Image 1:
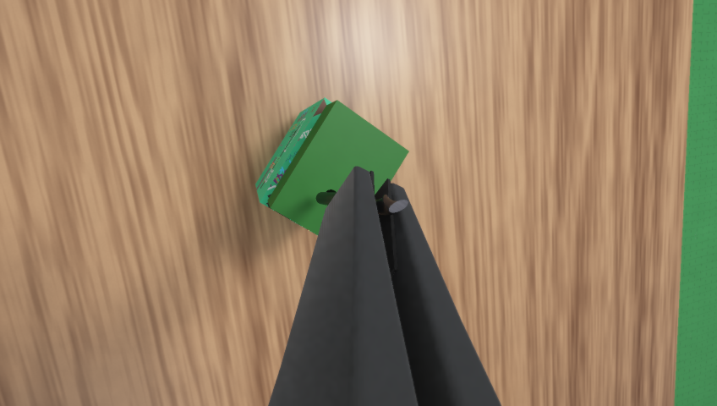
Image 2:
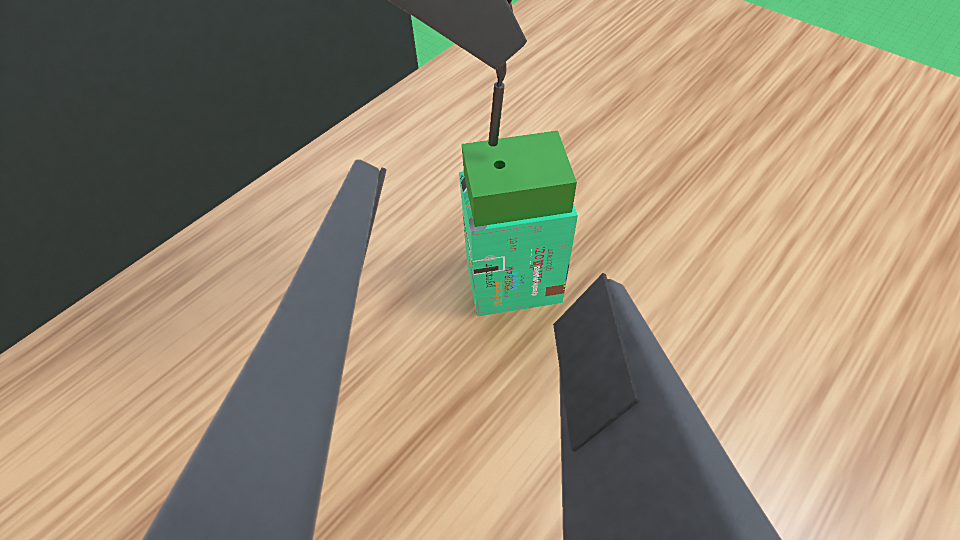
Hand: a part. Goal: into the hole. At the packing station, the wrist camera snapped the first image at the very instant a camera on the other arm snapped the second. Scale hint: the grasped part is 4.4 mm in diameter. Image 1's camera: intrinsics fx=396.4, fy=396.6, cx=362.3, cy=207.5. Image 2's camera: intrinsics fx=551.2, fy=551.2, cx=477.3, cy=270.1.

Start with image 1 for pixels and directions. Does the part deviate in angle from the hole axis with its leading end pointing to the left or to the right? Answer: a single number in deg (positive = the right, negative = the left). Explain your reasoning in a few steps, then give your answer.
Leading end at x=321, y=198
50 mm back along its center line: x=366, y=202
If it were straight, that would be at x=360, y=224
The difference has a component of 7.2 px to the right
At about 4.05 px/mm, that's 7.2 / 4.05 = 1.8 mm
Its rear end leans asin(1.8 / 50) = 2° that way, so its leading end points to the left
Answer: -2

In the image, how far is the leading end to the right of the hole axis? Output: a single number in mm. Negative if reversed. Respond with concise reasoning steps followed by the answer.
Leading end at x=321, y=198, hole at x=330, y=196
Gap along the axis ≈ 8.7 mm
Pushed straight in, it lands at x=317, y=195
Its miss has a component of 13.3 px to the left
Scale that way ≈ 2.6 px/mm
Offset = 13.3 / 2.6 = 5.1 mm
Answer: -5.1

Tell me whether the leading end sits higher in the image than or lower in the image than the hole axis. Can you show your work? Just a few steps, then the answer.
Leading end at x=321, y=198, hole at x=330, y=196
Gap along the axis ≈ 8.7 mm
Pushed straight in, it lands at x=317, y=195
Its miss has a component of 1.9 px toward the top of the picture
Scale that way ≈ 2.61 px/mm
Offset = 1.9 / 2.61 = 0.7 mm
Answer: Higher

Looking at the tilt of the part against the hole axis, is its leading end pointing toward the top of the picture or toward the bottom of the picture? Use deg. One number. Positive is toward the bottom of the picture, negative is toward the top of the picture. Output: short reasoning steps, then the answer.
Leading end at x=321, y=198
50 mm back along its center line: x=366, y=202
If it were straight, that would be at x=360, y=224
The difference has a component of 21.5 px toward the top of the picture
At about 4.15 px/mm, that's 21.5 / 4.15 = 5.2 mm
Its rear end leans asin(5.2 / 50) = 6° that way, so its leading end points toward the bottom of the picture
Answer: 6
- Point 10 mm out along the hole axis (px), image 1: x=336, y=200
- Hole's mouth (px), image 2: x=499, y=164
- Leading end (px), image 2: x=492, y=144
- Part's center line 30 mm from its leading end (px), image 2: x=499, y=86
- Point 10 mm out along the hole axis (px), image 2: x=499, y=148
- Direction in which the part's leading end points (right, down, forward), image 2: [-0.06, 0.60, 0.80]
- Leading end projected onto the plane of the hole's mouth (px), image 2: x=493, y=158
